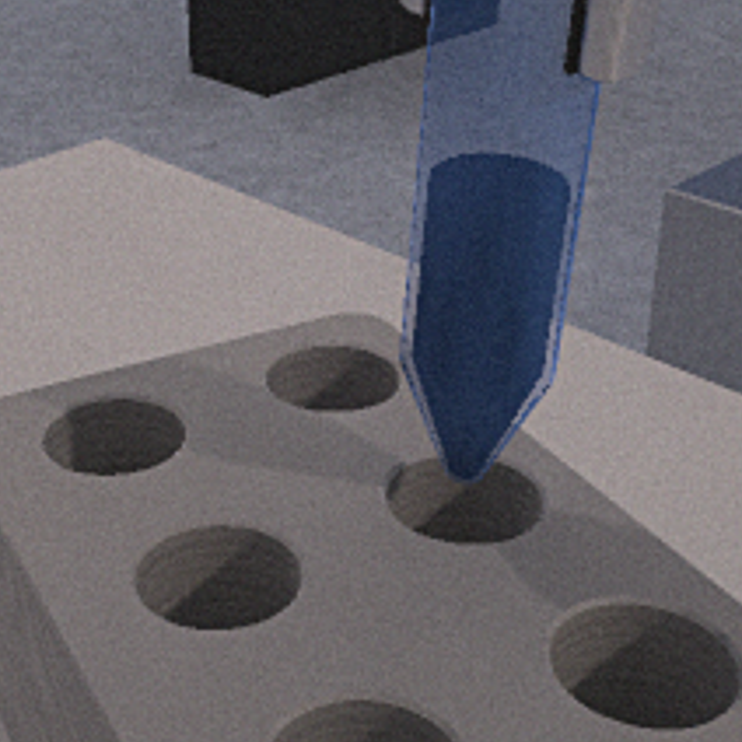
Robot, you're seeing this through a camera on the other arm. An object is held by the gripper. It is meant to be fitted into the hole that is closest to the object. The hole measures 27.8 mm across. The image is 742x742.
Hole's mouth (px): [463, 494]
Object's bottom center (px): [463, 472]
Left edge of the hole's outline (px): [385, 488]
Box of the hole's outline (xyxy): [386, 451, 543, 541]
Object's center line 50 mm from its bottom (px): [494, 222]
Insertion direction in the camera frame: [0.03, 0.90, 0.43]
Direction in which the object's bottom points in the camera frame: [-0.02, 0.87, 0.50]
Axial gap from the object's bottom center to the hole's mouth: 5.2 mm
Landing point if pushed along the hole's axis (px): [462, 497]

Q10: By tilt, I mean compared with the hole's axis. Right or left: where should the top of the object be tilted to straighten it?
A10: left

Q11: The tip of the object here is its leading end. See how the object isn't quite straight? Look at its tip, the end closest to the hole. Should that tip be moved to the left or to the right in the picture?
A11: Right

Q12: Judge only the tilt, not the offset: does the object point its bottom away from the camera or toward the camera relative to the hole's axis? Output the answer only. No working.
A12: Away
